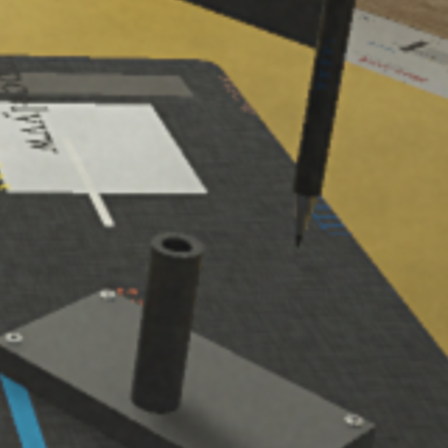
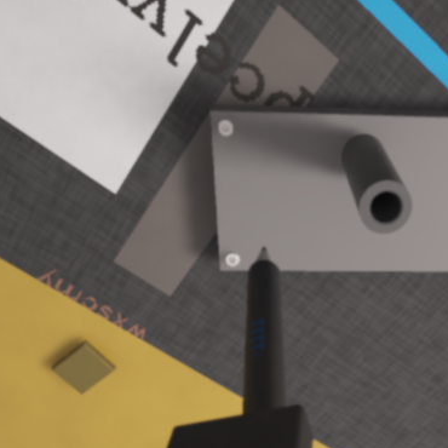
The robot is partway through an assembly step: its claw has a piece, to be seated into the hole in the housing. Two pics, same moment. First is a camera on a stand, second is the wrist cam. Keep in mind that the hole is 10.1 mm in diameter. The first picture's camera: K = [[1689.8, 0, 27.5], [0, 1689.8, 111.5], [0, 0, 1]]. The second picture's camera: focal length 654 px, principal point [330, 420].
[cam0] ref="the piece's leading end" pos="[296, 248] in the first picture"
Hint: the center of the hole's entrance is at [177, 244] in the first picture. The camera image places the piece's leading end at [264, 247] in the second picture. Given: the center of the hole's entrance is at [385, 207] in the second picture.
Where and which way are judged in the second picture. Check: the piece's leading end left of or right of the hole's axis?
left
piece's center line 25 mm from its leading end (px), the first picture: [309, 175]
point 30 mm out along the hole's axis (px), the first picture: [189, 160]
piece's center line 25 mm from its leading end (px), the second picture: [264, 282]
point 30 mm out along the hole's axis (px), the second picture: [401, 243]
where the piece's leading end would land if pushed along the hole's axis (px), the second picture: [263, 233]
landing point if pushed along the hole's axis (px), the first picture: [290, 282]
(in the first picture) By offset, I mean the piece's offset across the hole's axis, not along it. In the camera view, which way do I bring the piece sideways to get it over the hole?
To the left
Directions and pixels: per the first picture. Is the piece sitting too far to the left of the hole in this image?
No
